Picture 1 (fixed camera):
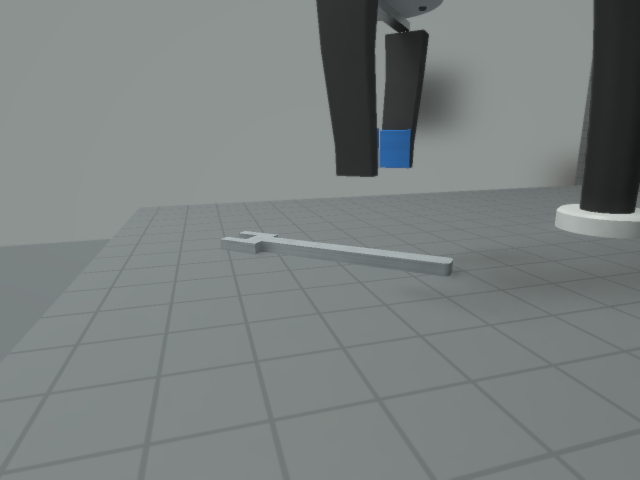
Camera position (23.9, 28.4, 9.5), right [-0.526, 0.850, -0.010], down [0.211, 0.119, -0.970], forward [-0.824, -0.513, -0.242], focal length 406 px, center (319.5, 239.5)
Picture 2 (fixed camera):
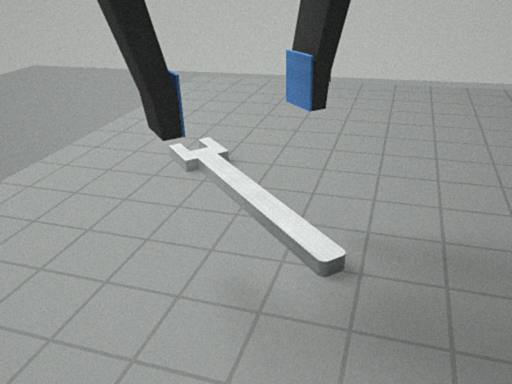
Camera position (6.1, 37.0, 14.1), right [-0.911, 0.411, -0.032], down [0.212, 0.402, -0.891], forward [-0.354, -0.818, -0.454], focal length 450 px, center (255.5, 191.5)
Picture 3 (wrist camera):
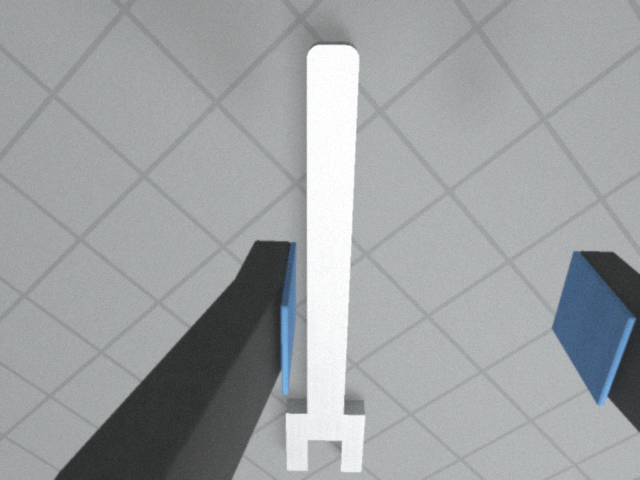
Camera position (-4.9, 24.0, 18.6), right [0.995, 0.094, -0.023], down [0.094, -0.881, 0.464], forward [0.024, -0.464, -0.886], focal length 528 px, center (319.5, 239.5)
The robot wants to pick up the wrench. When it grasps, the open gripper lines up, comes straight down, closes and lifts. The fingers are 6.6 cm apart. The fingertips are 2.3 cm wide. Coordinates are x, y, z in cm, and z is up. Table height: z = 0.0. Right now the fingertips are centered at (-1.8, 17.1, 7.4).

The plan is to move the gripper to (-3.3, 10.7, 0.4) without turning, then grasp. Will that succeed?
Yes.

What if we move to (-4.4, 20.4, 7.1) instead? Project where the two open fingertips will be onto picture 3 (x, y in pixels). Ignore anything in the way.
(195, 140) and (490, 149)

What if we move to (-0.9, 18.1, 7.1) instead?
(339, 244) and (607, 253)

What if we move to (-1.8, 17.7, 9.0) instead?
(293, 296) and (598, 306)

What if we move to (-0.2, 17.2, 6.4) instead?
(359, 264) and (609, 272)
